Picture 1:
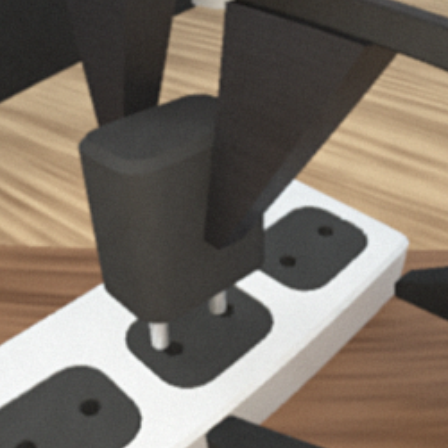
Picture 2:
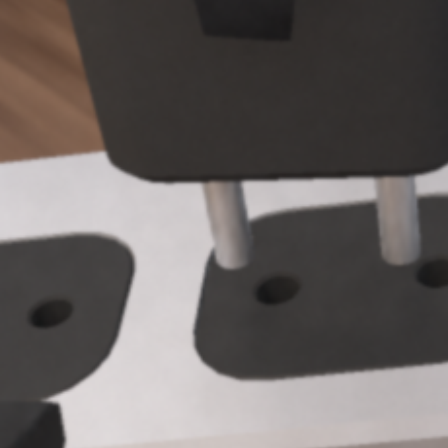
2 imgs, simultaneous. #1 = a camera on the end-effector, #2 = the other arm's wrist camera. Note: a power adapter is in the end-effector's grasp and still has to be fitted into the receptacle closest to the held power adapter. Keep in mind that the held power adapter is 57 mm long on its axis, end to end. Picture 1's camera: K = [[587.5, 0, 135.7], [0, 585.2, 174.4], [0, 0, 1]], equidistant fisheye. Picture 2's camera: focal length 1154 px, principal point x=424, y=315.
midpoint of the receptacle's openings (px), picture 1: x=199, y=328
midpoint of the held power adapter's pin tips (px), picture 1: x=190, y=327
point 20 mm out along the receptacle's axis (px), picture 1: x=197, y=275
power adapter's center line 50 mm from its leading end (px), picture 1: x=173, y=153
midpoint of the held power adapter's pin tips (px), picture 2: x=318, y=259
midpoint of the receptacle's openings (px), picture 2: x=357, y=279
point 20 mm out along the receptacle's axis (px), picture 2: x=325, y=137
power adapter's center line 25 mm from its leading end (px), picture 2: x=289, y=55
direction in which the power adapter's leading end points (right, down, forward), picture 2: [0.06, 0.79, 0.61]
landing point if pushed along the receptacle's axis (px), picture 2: x=325, y=285
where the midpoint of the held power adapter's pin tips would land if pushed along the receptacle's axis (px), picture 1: x=190, y=336
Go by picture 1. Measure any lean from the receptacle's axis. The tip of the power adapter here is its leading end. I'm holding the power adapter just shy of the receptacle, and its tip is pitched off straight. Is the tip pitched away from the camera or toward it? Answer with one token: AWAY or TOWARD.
TOWARD
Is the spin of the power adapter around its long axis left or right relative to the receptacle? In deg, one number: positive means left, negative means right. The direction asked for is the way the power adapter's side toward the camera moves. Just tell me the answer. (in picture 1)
3
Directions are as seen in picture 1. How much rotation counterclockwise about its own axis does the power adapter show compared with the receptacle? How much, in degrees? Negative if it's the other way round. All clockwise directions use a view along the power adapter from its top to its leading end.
-3
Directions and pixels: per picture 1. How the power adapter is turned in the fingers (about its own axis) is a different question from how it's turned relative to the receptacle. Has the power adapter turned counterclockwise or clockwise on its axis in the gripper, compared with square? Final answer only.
clockwise
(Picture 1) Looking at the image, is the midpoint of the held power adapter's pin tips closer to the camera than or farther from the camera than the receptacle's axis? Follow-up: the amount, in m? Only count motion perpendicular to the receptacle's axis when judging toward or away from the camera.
closer, 0.003 m
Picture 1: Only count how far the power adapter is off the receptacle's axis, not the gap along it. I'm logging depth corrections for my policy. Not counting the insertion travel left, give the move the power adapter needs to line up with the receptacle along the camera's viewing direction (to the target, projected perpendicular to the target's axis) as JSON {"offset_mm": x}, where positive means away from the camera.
{"offset_mm": 3}
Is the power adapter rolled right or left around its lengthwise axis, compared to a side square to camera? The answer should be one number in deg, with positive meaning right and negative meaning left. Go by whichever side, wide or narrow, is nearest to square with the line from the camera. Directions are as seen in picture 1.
36
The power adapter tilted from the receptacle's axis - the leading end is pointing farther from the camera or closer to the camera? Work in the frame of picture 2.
closer
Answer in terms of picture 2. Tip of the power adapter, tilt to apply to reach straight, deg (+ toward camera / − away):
-5°
